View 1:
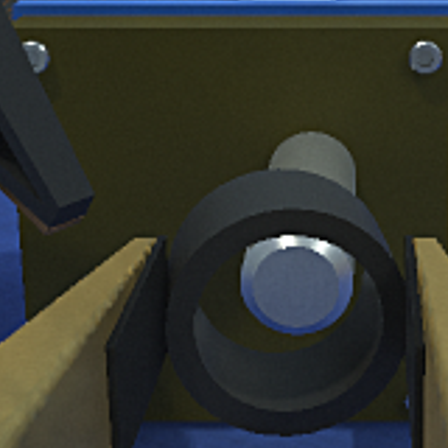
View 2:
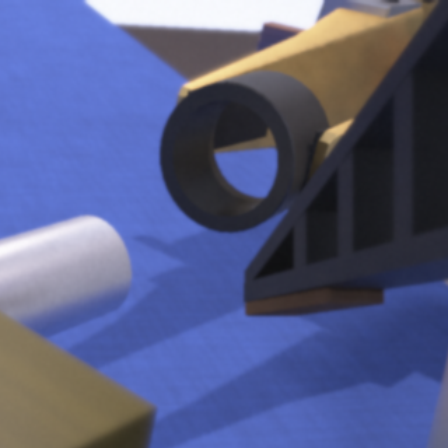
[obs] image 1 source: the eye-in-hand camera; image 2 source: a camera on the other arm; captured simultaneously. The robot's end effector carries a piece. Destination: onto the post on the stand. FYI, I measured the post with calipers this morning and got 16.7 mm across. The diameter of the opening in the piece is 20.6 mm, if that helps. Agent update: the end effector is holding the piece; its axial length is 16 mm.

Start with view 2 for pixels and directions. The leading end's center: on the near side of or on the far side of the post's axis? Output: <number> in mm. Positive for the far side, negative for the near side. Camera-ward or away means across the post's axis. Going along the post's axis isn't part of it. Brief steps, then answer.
View 2: leading end at (223, 159), post at (101, 262)
View 1: leading end at (279, 274), post at (296, 286)
Let g be the gap along the axis, d the offset away from view 2's camera, and s the offset downward in view 2
s ≈ -10.8 mm
In view 2 it looks 26.2 mm out along the axis: 0.71 g - 0.7 d - 0.04 s = 26.2
In view 1 it looks -2.2 mm across the axis (right is positive): 0.91 d - 0.41 s = -2.2
Solving: g = 29.1 mm, d = -7.3 mm
Answer: -7.3
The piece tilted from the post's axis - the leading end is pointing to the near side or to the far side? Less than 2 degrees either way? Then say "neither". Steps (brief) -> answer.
Leading end at (223, 159)
10 mm back along its center line: (248, 149)
If it were straight, that would be at (255, 151)
The difference has a component of 5.6 px to the far side
At about 4.66 px/mm, that's 5.6 / 4.66 = 1.2 mm
Its back end leans asin(1.2 / 10) = 7° that way, so its leading end points to the near side
Answer: Near side
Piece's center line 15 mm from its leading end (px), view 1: (289, 323)
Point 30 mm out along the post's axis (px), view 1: (283, 375)
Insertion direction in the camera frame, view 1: [0.00, -0.27, 0.96]
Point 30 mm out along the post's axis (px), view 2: (210, 225)
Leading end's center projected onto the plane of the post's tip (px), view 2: (113, 189)
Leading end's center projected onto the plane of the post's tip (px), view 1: (292, 202)
